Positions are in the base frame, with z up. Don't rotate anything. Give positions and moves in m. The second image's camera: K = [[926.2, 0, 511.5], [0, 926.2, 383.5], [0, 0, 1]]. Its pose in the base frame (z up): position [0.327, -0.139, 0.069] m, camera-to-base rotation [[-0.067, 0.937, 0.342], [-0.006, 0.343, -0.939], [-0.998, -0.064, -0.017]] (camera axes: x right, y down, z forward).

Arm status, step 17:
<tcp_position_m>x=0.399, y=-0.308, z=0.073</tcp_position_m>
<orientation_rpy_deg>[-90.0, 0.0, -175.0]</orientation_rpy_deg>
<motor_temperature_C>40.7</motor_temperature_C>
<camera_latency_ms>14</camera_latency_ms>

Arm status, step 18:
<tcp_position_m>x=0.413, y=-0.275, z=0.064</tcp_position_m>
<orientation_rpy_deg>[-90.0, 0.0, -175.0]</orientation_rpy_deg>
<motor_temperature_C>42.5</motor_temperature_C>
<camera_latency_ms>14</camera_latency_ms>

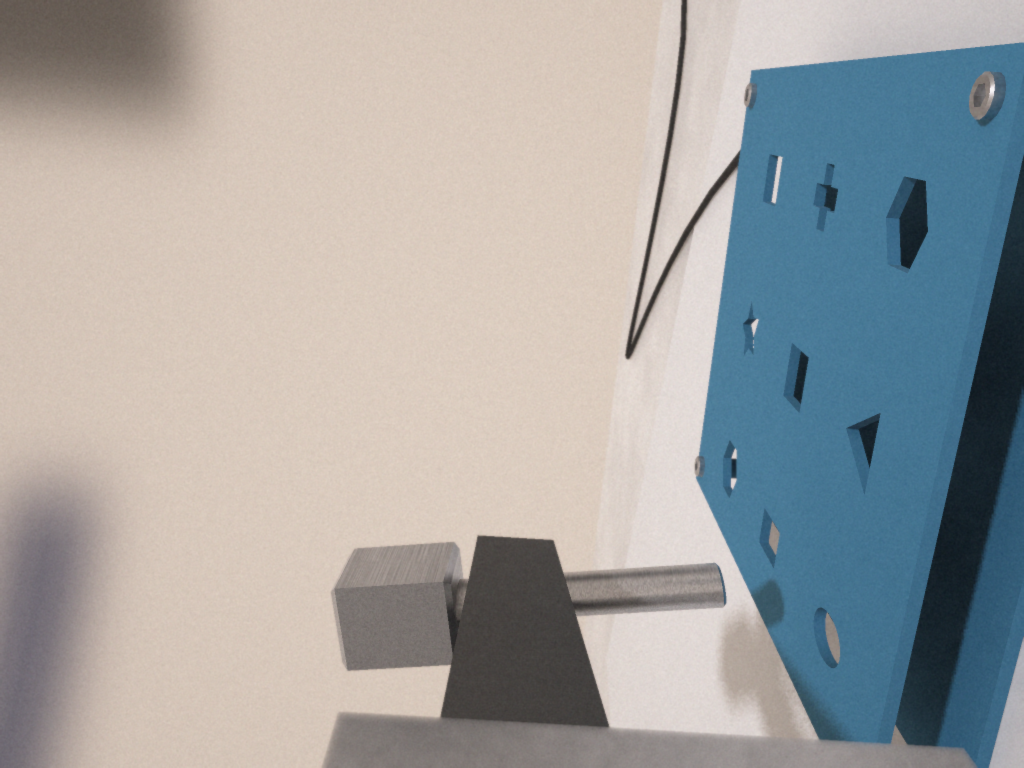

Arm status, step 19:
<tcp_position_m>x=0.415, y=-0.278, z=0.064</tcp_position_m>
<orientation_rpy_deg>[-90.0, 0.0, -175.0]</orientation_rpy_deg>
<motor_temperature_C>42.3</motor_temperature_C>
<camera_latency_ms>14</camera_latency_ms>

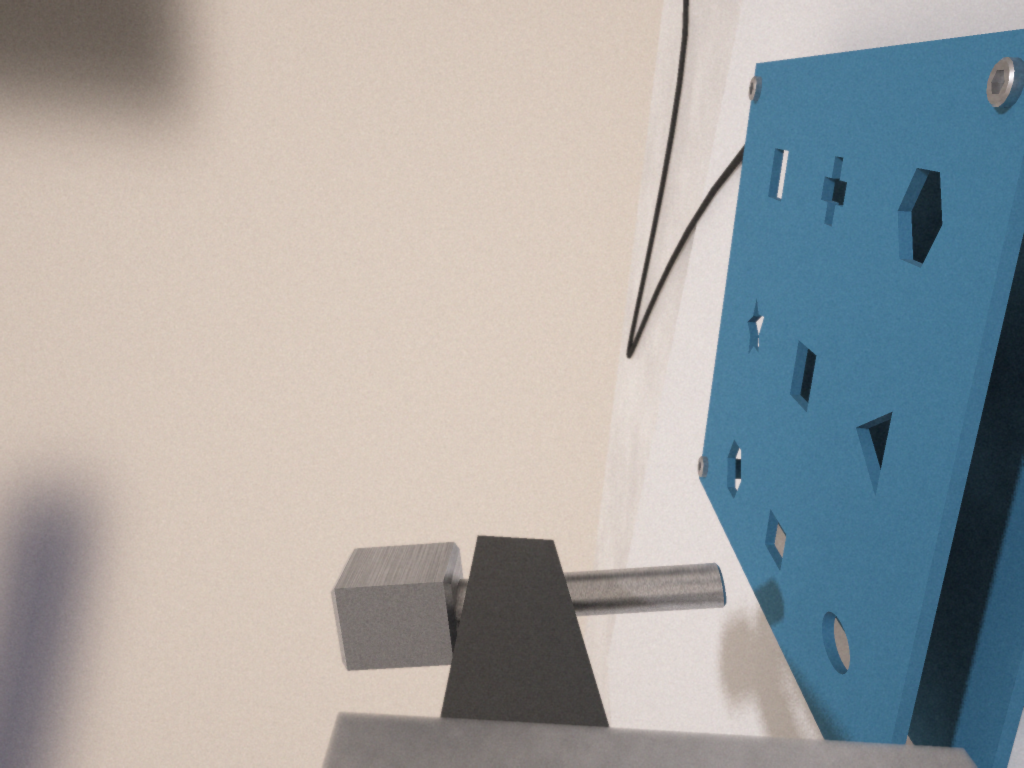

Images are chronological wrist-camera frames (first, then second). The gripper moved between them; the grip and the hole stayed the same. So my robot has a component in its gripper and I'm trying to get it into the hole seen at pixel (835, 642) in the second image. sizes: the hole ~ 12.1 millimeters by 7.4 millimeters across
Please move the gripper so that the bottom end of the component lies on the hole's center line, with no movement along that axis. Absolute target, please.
x=0.414, y=-0.262, z=0.064

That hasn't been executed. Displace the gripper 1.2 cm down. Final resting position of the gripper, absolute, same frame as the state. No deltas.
x=0.415, y=-0.278, z=0.052

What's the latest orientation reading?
[-90.0, 0.0, -175.0]

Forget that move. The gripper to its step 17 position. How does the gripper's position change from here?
x=-0.016, y=-0.030, z=0.009
